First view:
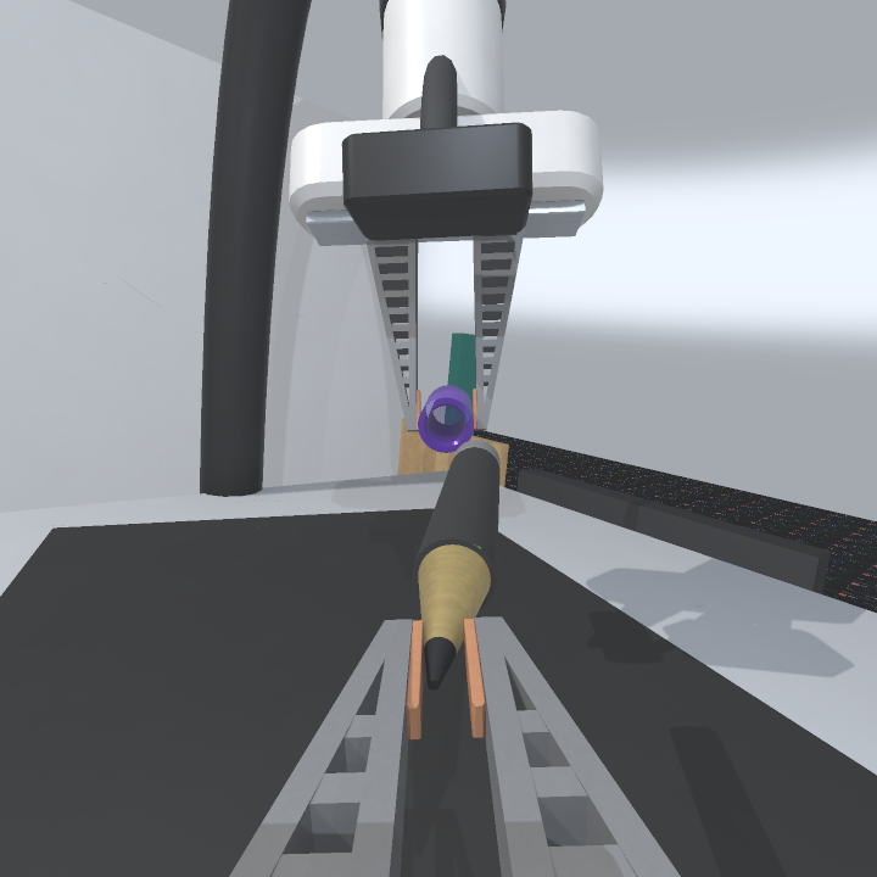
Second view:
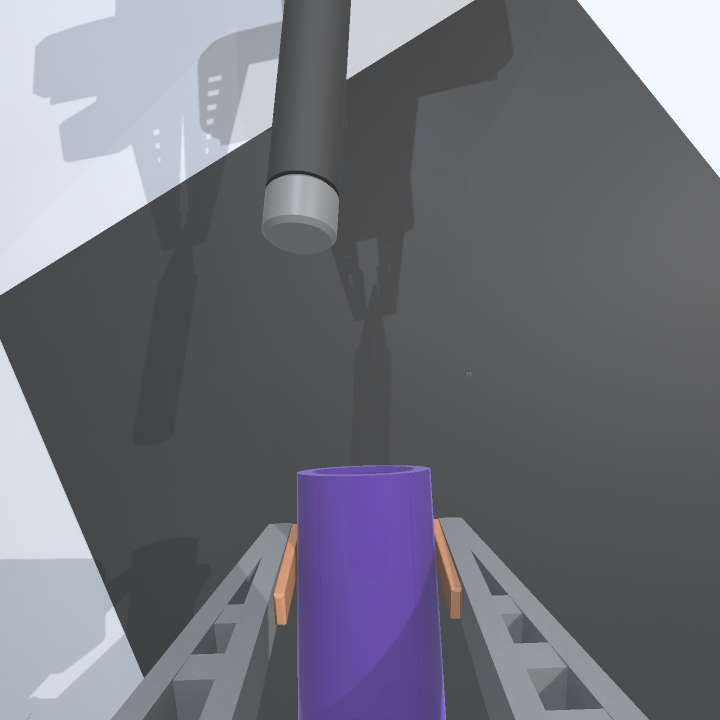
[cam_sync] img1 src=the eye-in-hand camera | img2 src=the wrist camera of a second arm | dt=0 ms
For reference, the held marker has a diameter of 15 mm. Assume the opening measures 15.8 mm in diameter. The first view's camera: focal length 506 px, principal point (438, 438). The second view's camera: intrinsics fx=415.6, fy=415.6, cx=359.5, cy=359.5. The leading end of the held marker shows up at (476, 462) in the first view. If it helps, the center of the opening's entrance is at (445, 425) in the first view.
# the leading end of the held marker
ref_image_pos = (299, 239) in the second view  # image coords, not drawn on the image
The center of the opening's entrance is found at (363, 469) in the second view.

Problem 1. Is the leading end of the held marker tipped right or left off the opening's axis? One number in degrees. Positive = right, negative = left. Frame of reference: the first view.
4.4
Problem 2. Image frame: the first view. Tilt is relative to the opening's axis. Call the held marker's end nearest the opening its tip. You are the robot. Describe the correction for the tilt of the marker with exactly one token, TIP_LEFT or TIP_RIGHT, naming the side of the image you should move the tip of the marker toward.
TIP_LEFT
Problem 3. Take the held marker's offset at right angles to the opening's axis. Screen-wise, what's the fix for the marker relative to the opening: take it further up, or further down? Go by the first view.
Take it further up on the screen.
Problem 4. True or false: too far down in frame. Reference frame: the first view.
True
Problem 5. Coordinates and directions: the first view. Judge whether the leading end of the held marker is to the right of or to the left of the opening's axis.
right
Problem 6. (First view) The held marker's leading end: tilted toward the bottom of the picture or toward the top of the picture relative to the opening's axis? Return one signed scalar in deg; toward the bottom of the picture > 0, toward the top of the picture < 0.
-1.0
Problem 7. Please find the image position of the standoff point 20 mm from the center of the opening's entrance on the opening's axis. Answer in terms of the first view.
(443, 436)
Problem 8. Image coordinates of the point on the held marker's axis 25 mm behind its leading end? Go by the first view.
(471, 487)
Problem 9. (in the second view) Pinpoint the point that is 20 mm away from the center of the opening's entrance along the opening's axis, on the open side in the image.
(359, 356)
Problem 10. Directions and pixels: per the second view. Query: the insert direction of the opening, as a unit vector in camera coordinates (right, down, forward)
[0.03, 0.98, -0.19]
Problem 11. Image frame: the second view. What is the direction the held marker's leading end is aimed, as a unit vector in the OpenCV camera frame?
[-0.04, 0.98, -0.20]
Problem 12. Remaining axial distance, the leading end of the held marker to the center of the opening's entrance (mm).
45 mm
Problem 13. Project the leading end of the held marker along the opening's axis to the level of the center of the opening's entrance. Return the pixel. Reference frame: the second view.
(300, 470)
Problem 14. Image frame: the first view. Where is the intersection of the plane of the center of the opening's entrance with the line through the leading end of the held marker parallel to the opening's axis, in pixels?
(473, 433)
